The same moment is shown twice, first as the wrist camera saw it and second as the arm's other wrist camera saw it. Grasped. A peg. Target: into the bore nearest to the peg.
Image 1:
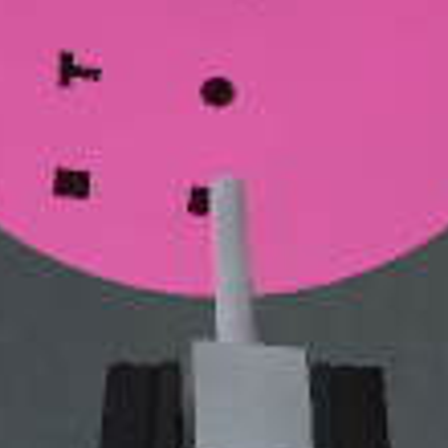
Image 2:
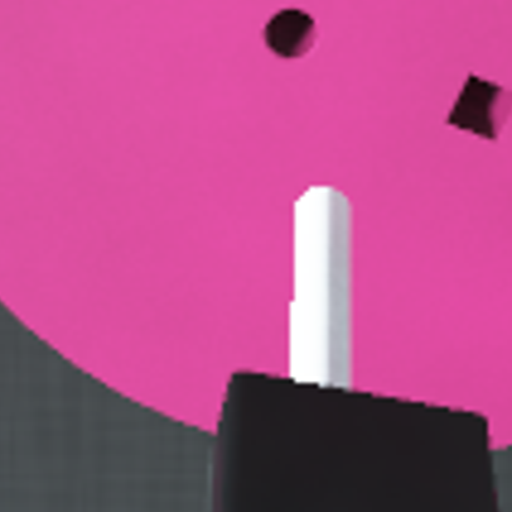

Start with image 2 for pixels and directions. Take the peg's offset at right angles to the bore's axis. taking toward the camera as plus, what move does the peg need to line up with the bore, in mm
+2.5 mm

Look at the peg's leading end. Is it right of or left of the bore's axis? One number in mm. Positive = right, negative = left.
2.9

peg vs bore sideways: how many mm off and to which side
2.9 mm, right

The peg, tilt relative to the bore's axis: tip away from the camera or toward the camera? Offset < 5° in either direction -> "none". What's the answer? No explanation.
none

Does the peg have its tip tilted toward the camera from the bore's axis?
Yes

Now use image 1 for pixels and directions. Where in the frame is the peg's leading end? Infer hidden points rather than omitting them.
(226, 186)

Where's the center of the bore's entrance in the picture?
(217, 92)

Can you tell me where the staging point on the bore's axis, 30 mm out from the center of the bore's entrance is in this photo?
(213, 217)

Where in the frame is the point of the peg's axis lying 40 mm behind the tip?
(241, 403)

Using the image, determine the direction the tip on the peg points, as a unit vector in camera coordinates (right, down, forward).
[-0.06, -0.75, 0.66]

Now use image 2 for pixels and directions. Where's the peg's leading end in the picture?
(323, 206)

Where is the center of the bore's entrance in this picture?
(292, 35)

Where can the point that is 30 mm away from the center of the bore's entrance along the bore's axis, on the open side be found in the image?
(289, 197)

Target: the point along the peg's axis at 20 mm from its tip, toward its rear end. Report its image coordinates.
(321, 356)

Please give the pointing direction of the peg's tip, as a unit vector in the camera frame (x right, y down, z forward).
[0.02, -0.76, 0.65]

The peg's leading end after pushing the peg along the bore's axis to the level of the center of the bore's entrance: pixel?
(321, 59)

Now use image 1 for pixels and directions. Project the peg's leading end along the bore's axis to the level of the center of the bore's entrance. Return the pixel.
(229, 72)

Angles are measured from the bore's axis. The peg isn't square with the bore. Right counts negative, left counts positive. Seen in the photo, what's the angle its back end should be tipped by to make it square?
3°

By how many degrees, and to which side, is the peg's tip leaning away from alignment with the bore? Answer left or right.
3 degrees, left
